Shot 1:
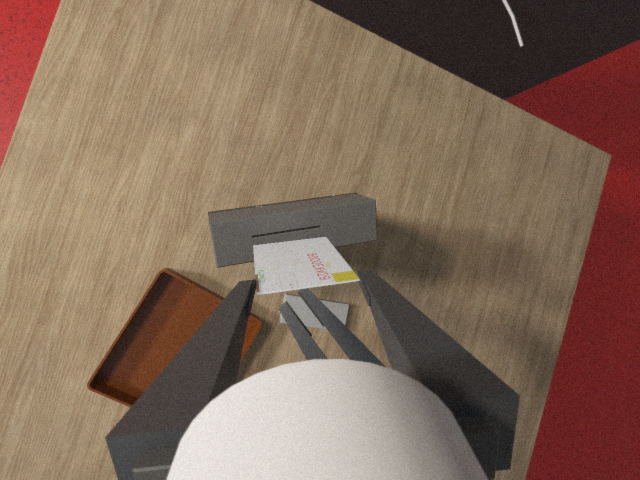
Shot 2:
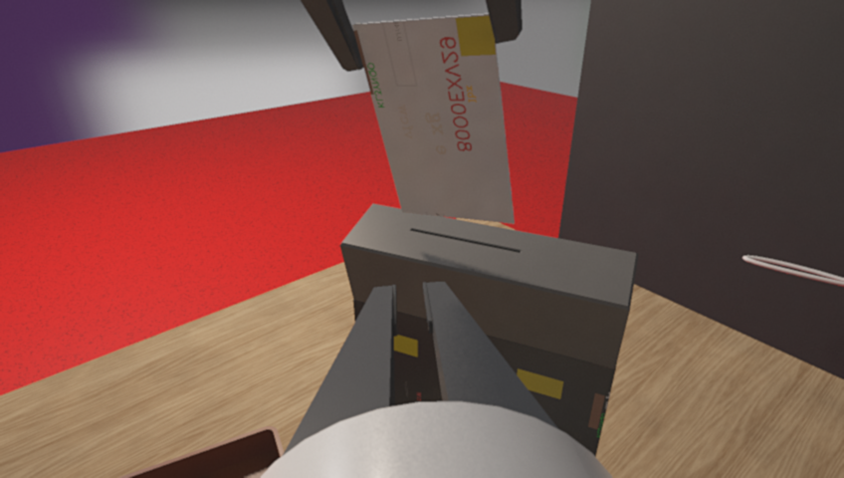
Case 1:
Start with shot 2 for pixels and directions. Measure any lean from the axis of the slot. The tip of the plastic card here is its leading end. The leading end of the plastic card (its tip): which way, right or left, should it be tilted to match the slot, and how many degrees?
Left, 5.8°
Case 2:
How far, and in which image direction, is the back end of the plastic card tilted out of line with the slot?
5.8° to the left
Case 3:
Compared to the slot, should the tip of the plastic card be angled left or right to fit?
Left.
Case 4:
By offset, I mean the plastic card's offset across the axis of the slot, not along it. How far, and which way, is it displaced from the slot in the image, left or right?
3 mm left
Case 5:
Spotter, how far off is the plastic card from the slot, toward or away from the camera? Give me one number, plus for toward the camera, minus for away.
+3 mm
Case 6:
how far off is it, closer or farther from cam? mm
closer, 3 mm
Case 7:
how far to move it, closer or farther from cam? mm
farther, 3 mm
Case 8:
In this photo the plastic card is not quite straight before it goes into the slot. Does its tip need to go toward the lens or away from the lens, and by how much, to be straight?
Away from the lens, 2.0°
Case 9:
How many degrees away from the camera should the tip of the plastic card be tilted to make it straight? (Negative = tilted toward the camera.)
2.0°
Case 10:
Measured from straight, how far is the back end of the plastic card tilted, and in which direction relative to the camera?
2.0°, away from the camera
